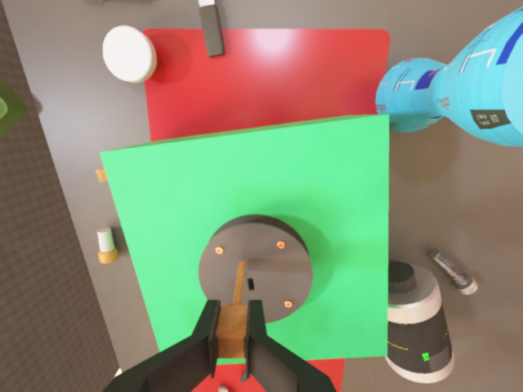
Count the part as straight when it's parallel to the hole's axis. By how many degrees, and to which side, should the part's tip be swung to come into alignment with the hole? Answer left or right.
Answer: 3 degrees, right

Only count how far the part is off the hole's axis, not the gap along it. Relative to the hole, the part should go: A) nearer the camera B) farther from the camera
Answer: B

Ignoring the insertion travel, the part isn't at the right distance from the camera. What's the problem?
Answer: It's too close to the camera.

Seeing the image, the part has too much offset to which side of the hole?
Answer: The left
